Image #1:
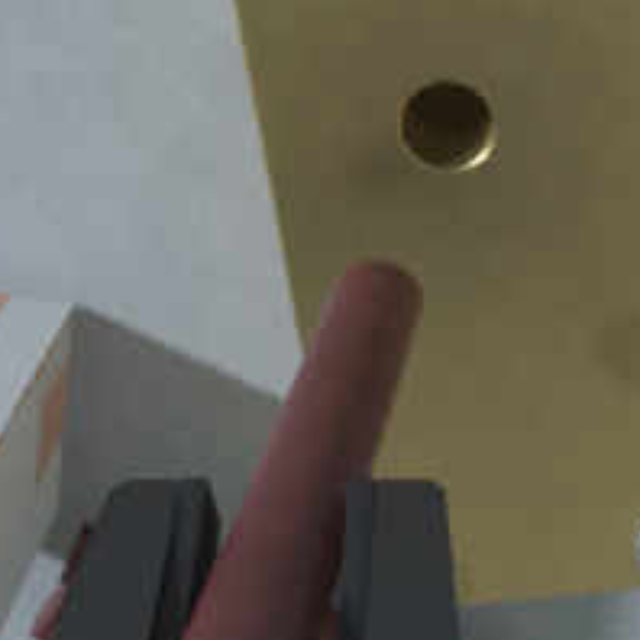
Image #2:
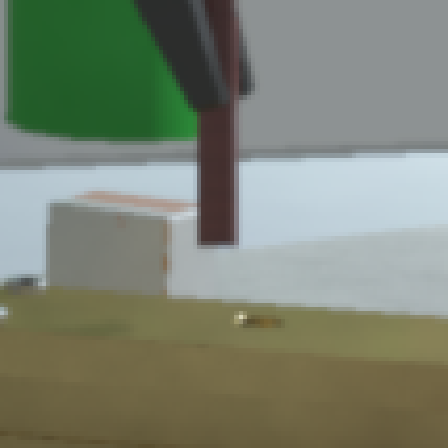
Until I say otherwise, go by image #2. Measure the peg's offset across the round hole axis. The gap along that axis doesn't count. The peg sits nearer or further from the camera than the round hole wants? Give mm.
Further, 7.5 mm.

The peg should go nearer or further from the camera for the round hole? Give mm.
Nearer, 7.5 mm.

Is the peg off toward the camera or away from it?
away

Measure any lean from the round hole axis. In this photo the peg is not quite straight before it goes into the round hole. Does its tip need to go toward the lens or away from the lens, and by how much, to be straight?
Away from the lens, 8.5°

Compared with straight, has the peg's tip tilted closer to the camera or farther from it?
Closer to the camera.

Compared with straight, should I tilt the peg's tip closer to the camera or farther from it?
Farther from the camera.

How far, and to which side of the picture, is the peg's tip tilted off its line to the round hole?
2.4° to the right

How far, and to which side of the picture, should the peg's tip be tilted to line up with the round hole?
2.4° to the left

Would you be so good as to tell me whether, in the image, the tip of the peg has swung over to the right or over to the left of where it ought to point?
It has swung 2.4° over to the right.

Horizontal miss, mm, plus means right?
-7.8 mm

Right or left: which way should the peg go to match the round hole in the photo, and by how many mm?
Right, 7.8 mm

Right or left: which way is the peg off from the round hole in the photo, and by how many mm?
Left, 7.8 mm
